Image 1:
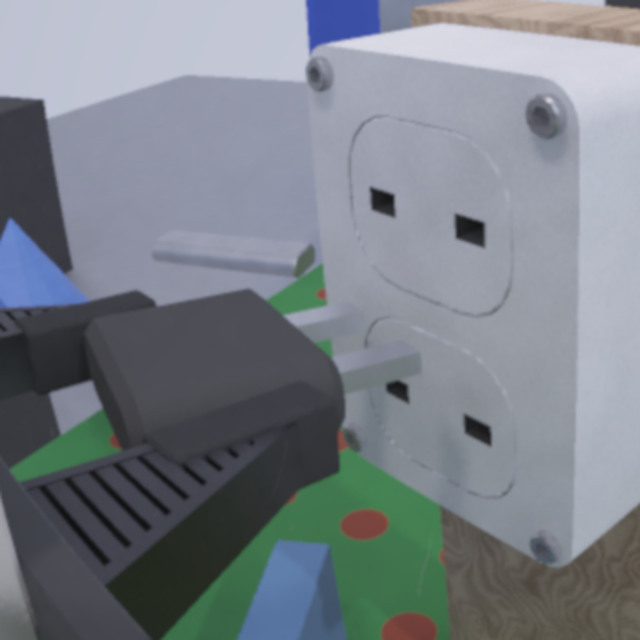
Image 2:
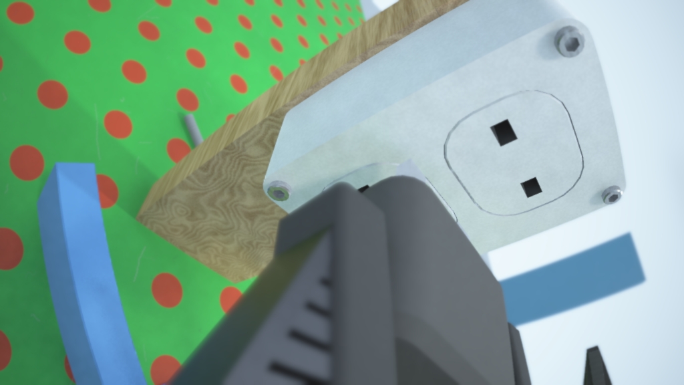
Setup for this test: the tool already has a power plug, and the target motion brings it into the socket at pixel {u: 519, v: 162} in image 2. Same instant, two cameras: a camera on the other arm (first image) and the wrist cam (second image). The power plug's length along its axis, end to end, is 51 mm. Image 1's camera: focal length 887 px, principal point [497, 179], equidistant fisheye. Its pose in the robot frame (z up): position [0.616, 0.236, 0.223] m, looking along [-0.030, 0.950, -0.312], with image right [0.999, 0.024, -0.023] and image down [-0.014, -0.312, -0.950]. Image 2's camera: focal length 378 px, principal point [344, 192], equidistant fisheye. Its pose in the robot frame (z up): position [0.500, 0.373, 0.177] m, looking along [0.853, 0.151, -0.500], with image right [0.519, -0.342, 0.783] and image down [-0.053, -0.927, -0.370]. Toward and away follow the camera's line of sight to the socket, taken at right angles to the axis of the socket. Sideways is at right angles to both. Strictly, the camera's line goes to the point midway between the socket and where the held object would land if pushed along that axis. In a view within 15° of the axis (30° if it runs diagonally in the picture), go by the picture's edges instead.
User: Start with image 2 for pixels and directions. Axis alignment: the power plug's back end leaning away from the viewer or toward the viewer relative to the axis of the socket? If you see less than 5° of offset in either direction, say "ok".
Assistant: Toward
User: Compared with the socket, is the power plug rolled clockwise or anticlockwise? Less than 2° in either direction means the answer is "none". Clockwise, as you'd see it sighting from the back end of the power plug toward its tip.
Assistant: Anticlockwise
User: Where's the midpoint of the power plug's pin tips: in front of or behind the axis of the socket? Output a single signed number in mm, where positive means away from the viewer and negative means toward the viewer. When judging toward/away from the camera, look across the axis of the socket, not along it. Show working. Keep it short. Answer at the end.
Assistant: Image 2: tip at [436, 202], socket at [519, 162]
Image 1: tip at [384, 334], socket at [424, 215]
Let g be the gap along the axis, d the offset away from image 2's camera, and s the offset to the right in image 2
s ≈ -22.9 mm
In image 2 it looks 2.6 mm out along the axis: 0.72 g + 0.68 d + 0.11 s = 2.6
In image 1 it looks 14.3 mm out along the axis: 0.78 g - 0.47 d - 0.41 s = 14.3
Solving: g = 6.6 mm, d = 0.5 mm
So: 0.5
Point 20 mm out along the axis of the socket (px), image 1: [332, 249]
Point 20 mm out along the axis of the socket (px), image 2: [539, 225]
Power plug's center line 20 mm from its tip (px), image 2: [437, 259]
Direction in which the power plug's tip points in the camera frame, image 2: [0.18, -0.56, 0.81]
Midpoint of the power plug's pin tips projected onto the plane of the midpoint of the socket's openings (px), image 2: [433, 183]
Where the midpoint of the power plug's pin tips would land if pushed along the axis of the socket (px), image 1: [411, 322]
